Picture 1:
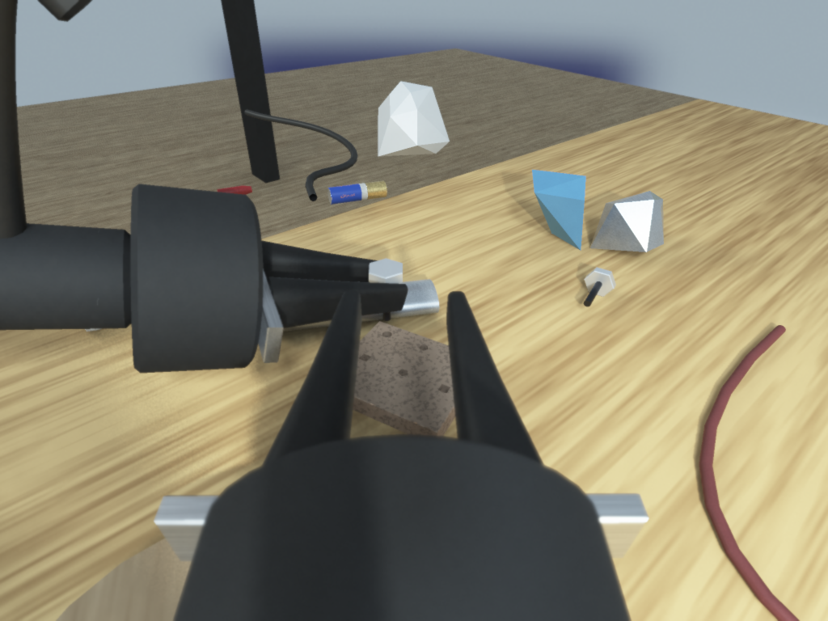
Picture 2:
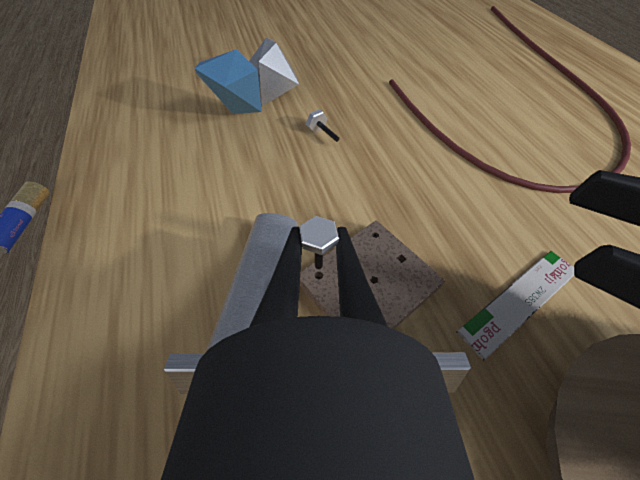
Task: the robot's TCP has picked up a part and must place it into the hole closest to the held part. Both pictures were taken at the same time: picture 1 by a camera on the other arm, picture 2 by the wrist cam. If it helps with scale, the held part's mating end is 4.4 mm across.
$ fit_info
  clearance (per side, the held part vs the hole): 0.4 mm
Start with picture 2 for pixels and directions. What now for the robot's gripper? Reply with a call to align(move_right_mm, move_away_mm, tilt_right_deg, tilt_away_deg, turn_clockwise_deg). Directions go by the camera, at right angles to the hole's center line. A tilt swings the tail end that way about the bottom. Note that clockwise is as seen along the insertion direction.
align(0.0, 0.0, 0, 0, 0)
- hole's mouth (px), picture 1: x=387, y=334
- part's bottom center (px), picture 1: x=386, y=318
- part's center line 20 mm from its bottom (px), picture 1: x=386, y=287
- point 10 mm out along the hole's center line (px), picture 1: x=386, y=319
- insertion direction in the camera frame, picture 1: [-0.02, 0.80, 0.60]
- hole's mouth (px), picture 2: x=318, y=275
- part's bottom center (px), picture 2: x=318, y=265
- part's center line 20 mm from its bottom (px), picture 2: x=318, y=245
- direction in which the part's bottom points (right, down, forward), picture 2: [-0.02, 0.56, 0.83]
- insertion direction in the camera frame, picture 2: [-0.01, 0.56, 0.83]
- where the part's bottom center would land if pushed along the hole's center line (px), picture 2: x=318, y=275
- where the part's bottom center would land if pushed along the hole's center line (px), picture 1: x=387, y=334
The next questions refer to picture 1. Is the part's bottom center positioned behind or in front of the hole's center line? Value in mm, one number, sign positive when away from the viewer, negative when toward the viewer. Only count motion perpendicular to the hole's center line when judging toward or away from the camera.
0
